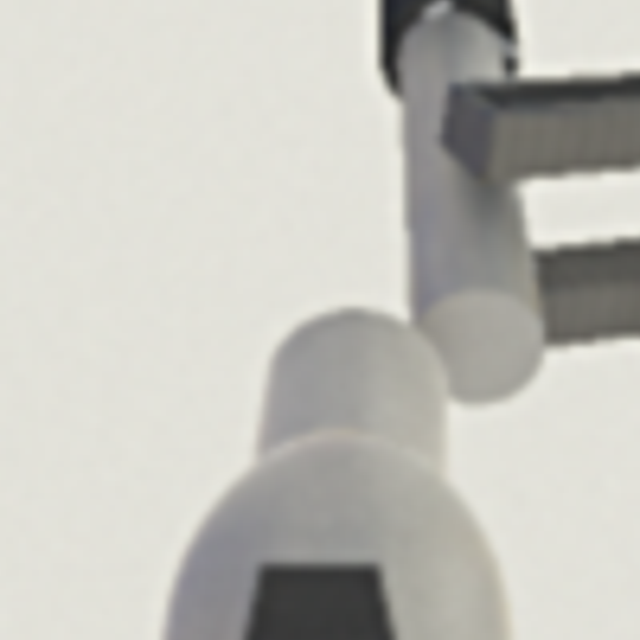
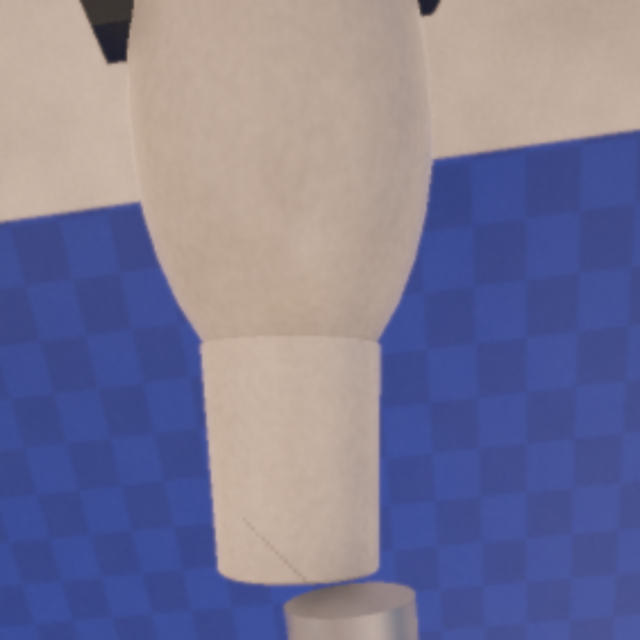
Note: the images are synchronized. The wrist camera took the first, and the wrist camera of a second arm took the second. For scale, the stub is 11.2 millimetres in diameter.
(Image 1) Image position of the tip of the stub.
(477, 348)

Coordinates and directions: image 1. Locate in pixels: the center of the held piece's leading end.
(356, 390)

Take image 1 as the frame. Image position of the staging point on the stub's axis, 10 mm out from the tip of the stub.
(484, 423)

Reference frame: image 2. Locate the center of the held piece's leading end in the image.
(299, 569)

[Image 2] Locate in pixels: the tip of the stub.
(349, 599)

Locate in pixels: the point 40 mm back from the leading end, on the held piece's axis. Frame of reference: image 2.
(279, 32)

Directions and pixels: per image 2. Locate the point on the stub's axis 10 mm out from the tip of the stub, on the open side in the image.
(335, 475)

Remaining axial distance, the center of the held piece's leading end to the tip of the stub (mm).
0.9 mm

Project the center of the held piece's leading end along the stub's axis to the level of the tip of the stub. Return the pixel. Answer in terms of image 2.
(300, 579)

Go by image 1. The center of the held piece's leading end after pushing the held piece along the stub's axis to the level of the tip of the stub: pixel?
(356, 383)

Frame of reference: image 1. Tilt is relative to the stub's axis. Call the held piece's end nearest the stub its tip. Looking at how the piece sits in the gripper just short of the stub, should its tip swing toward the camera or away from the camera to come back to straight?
Its tip should swing 6° toward the camera.

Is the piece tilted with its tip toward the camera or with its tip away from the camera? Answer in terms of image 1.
It's tilted 6° with its tip away from the camera.

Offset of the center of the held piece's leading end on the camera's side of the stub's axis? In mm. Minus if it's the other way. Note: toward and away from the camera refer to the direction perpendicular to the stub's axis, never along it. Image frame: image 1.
-3.0

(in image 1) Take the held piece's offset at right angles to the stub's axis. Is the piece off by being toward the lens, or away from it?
Away from the lens, 3.0 mm.

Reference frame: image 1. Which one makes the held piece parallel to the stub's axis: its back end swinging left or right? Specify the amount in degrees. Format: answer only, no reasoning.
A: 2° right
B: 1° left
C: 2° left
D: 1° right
A

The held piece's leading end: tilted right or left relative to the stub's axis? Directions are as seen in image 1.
Right

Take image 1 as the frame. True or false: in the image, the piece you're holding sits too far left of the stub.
True

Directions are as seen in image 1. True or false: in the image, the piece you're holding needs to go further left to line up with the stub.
False
